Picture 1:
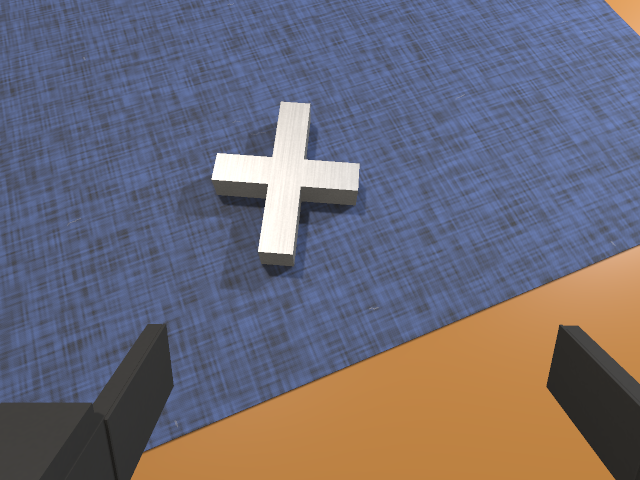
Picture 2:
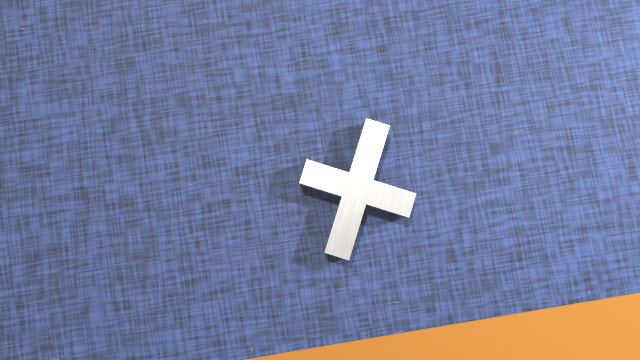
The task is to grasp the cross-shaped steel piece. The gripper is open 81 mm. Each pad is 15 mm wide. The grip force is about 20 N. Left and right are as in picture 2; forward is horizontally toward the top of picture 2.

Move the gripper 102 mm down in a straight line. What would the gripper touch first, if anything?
The table
